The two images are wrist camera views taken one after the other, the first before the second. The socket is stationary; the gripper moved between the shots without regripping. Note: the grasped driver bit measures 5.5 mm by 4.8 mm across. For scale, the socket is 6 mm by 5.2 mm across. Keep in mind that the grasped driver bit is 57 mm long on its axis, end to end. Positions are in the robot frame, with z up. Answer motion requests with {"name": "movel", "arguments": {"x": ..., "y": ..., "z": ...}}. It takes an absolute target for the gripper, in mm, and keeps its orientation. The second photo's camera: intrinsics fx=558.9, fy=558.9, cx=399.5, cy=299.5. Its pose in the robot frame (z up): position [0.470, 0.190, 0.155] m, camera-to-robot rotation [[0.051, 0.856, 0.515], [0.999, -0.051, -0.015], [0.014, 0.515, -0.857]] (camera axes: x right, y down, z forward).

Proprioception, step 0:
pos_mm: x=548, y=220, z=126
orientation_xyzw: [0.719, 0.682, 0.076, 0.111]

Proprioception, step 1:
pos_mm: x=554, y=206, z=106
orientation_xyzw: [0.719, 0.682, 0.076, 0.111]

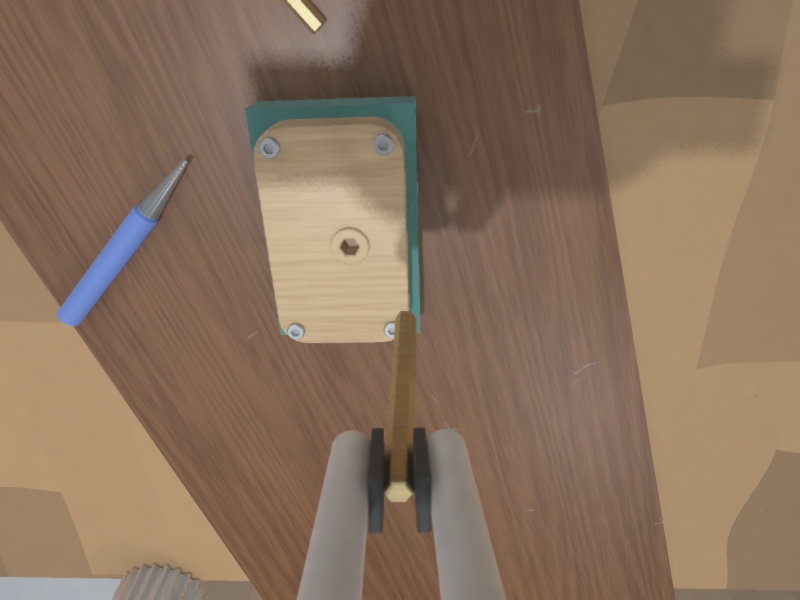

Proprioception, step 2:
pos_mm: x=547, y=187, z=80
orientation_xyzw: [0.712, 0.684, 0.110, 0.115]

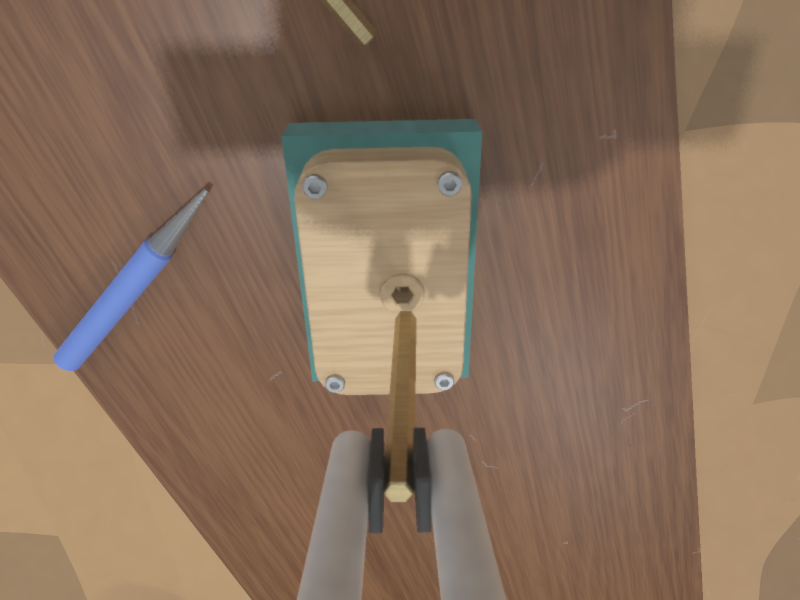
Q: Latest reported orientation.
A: [0.712, 0.684, 0.110, 0.115]
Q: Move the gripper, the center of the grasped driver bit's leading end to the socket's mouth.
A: {"name": "movel", "arguments": {"x": 544, "y": 186, "z": 73}}
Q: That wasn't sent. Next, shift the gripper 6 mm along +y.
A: {"name": "movel", "arguments": {"x": 547, "y": 193, "z": 80}}
